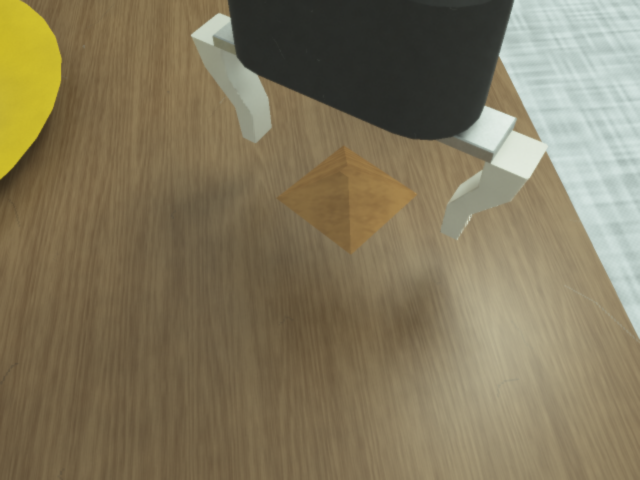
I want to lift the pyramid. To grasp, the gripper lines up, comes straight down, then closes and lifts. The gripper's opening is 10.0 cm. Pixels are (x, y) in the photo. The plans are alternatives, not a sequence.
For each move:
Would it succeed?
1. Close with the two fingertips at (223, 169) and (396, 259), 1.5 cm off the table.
No.
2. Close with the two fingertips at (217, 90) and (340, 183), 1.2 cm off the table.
No.
